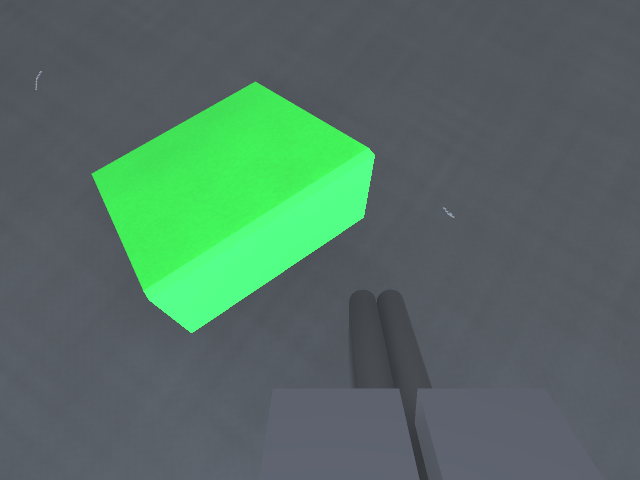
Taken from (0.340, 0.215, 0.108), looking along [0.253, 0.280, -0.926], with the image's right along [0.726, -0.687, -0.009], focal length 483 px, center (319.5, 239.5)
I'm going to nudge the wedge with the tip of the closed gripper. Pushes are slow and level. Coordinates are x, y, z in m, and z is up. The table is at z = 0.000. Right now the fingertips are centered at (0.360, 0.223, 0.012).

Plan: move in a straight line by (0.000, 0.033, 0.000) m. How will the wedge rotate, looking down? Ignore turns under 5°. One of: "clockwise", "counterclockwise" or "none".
none
